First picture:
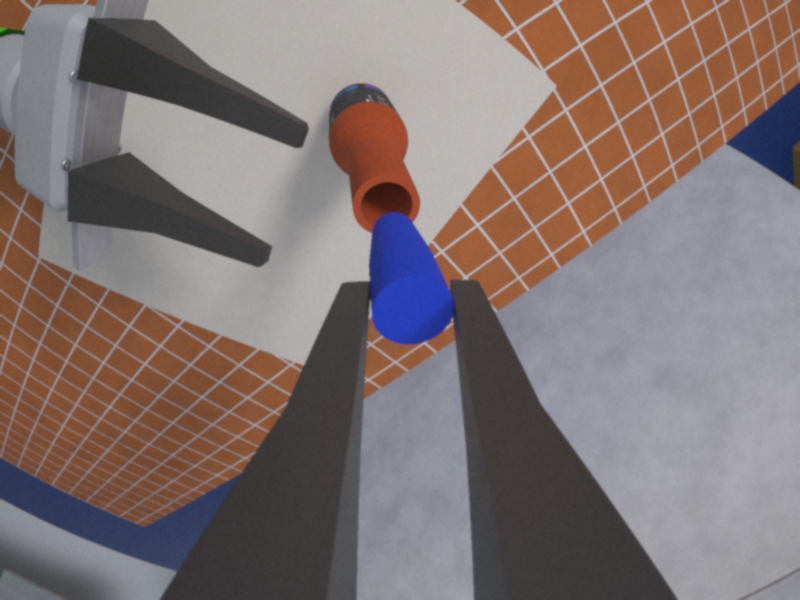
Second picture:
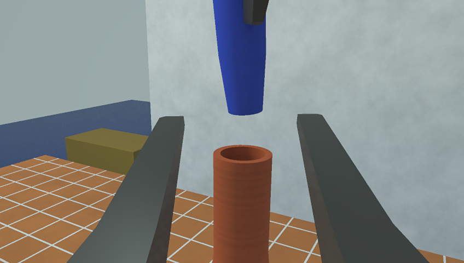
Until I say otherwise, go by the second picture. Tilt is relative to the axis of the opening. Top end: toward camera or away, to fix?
away
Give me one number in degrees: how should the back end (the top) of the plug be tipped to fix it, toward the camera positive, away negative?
-4°
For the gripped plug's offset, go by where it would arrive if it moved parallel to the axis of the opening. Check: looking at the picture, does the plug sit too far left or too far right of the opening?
Too far right
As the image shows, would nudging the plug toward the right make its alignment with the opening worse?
Yes
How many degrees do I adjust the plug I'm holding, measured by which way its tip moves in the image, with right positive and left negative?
-4°
